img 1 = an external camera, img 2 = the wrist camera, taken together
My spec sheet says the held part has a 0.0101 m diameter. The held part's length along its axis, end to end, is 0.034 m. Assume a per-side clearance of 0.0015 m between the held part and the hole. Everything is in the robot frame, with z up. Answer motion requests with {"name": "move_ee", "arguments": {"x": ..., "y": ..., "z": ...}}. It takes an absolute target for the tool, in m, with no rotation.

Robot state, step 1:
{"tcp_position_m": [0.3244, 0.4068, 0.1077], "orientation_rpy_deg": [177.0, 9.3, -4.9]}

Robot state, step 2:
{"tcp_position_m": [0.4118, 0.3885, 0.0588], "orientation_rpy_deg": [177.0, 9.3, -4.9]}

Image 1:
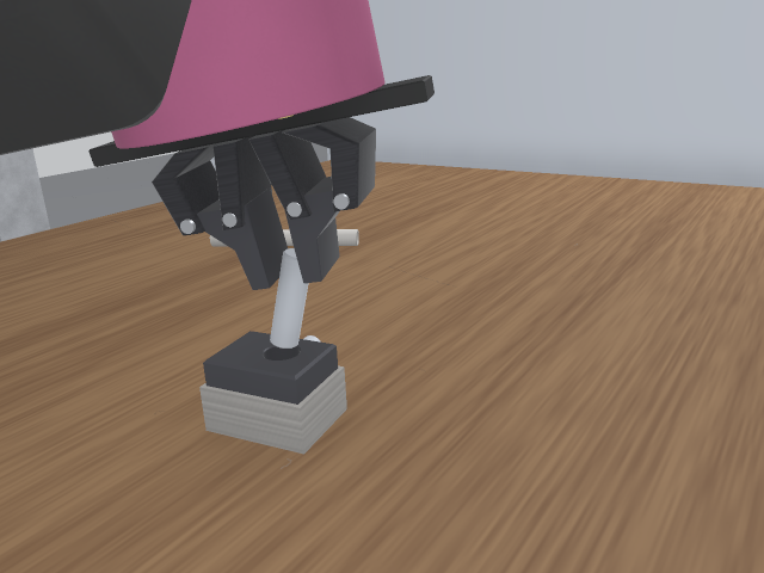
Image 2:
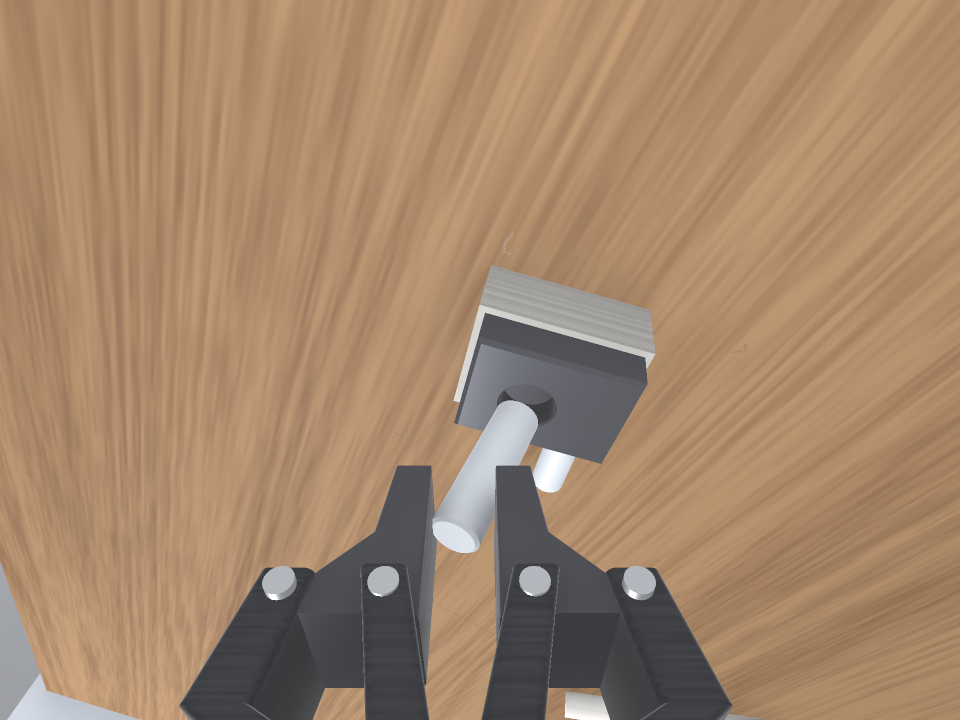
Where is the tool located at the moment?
[0.4118, 0.3885, 0.0588]

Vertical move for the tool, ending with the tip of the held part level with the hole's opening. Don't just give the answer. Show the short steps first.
Now at [0.4118, 0.3885, 0.0588]
Move by [0.0000, 0.0000, -0.0041]
x: 0.4118 + 0.0000 = 0.4118
y: 0.3885 + 0.0000 = 0.3885
z: 0.0588 - 0.0041 = 0.0547
Answer: {"name": "move_ee", "arguments": {"x": 0.4118, "y": 0.3885, "z": 0.0547}}

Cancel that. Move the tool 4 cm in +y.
{"name": "move_ee", "arguments": {"x": 0.4118, "y": 0.4285, "z": 0.0588}}
